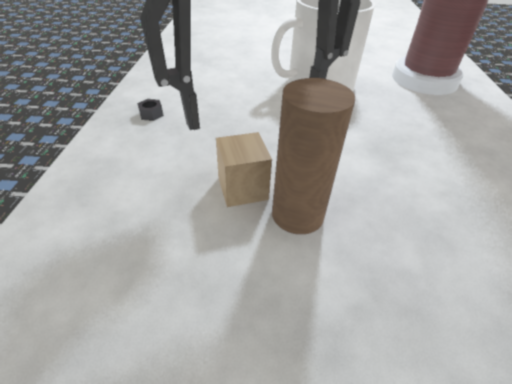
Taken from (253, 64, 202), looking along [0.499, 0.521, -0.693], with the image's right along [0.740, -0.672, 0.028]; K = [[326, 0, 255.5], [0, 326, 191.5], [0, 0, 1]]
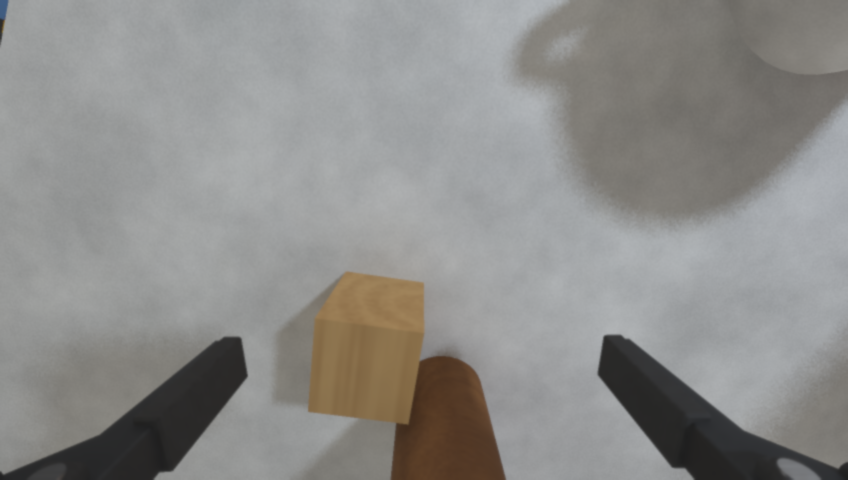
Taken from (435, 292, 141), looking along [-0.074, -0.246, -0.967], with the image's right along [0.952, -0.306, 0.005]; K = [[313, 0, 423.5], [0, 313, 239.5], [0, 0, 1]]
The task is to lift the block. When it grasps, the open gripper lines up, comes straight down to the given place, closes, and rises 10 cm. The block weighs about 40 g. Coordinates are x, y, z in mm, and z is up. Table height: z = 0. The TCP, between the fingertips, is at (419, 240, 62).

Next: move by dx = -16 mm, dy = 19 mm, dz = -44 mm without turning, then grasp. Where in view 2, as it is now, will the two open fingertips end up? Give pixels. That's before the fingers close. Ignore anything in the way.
(246, 263) and (494, 262)

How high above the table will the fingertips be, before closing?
19 mm

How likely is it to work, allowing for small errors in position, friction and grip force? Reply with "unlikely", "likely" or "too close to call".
unlikely

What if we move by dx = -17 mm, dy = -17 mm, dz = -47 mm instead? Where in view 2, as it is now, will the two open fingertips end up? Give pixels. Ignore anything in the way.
(284, 333) and (511, 332)

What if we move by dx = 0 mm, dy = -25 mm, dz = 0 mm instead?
(281, 423) and (612, 421)

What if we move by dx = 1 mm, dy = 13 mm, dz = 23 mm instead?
(161, 373) and (654, 370)
